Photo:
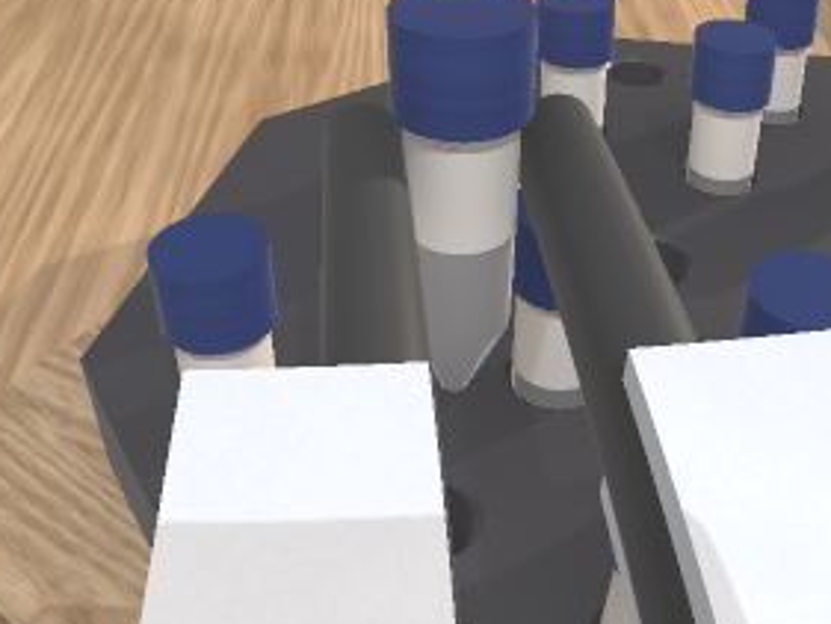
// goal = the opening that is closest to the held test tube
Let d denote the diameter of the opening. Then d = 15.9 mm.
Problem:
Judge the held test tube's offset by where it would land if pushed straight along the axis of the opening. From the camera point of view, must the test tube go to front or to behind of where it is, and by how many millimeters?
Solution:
To front, 17.2 mm
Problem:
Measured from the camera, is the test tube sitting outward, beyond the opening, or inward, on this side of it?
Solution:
Outward
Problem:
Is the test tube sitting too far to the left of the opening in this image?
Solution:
No
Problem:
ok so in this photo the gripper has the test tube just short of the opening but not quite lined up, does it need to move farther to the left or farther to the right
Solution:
farther to the left
